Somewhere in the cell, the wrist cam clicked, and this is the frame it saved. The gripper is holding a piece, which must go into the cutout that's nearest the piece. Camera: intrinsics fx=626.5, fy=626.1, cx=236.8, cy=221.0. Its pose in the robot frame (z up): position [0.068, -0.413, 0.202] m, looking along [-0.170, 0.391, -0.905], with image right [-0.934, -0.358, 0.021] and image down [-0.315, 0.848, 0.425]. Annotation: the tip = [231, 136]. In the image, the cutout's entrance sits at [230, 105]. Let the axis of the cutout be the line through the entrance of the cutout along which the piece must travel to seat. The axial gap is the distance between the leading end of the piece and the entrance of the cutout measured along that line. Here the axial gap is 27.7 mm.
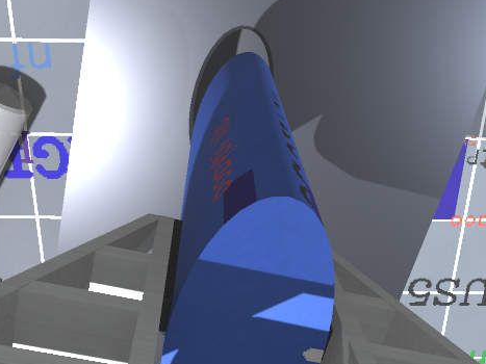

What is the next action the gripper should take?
It's lined up and straight, so slide it straight in.
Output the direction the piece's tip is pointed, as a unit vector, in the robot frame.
[0.00, 0.00, -1.00]
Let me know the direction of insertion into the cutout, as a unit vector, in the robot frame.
[0.00, 0.00, -1.00]
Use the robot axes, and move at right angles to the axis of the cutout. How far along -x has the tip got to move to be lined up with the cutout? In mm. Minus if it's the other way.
0.0
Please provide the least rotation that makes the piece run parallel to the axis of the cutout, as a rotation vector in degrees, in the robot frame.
[0, 0, 0]
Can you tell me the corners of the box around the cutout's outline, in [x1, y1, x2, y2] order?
[192, 29, 269, 173]
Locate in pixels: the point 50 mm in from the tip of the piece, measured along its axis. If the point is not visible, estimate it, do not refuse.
[237, 234]
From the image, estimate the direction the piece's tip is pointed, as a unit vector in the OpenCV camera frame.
[-0.02, -0.43, 0.90]
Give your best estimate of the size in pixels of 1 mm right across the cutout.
3.7
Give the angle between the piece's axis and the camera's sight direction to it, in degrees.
18°
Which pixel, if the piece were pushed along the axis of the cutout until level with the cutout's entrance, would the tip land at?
[230, 105]
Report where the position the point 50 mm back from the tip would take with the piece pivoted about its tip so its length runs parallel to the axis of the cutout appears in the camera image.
[236, 234]
